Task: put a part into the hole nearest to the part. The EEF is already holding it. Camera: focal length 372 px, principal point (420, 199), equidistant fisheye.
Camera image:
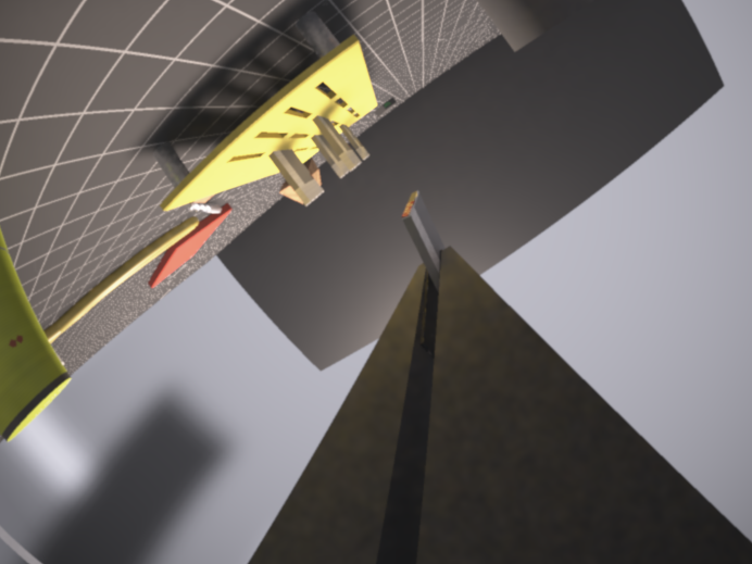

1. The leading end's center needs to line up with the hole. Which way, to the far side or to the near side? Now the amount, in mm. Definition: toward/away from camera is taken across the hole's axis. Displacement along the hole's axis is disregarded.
0 mm

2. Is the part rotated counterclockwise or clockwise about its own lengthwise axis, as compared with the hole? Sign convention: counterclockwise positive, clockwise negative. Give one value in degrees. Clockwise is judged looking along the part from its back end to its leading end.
10

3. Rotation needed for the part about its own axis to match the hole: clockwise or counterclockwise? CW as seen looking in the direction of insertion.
Clockwise

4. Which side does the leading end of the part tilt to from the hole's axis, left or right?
Right

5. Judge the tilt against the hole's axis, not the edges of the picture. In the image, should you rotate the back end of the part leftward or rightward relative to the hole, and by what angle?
Rightward, 12°

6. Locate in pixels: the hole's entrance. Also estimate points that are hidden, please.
(327, 91)

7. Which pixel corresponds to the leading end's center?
(410, 202)

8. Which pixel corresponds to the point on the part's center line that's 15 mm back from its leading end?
(435, 254)

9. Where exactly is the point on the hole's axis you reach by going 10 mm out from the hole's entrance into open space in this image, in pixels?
(351, 123)

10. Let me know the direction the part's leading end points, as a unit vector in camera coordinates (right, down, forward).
[-0.42, -0.89, -0.18]

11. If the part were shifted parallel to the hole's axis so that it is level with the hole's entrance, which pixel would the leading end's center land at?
(327, 91)
